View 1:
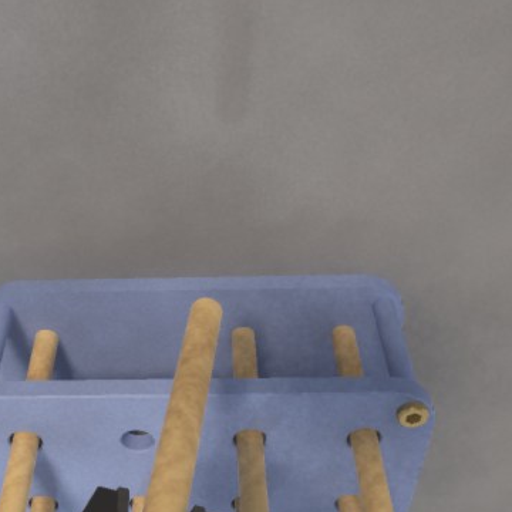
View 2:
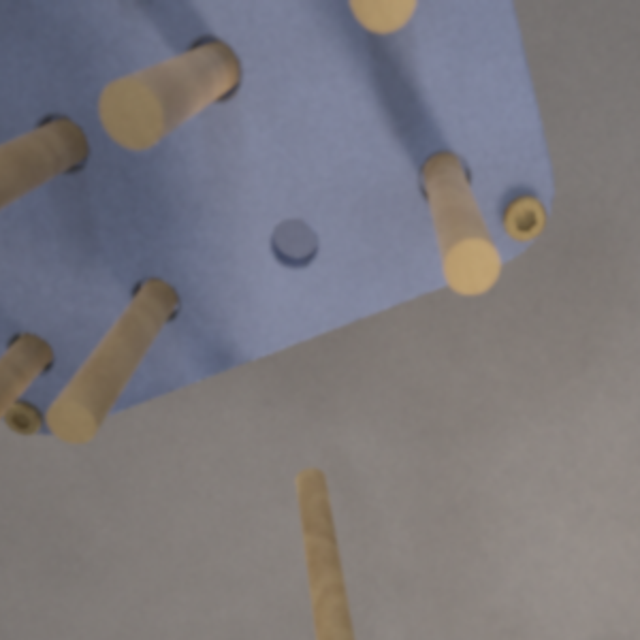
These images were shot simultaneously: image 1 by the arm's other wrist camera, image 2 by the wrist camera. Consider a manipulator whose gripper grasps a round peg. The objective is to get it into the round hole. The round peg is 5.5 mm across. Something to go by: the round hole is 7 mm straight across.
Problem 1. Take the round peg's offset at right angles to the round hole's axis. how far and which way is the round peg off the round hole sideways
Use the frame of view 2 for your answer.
10.2 mm right

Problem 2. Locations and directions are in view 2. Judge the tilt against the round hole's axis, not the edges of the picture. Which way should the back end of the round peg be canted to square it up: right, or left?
It should be canted left.

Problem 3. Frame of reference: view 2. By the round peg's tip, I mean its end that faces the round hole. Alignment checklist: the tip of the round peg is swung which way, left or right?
left

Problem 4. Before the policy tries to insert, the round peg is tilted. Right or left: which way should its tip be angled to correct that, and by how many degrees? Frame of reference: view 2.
Right, 11 degrees

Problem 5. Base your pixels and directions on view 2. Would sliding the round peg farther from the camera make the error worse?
Yes

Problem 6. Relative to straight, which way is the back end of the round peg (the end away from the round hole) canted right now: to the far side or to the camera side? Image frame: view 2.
Far side
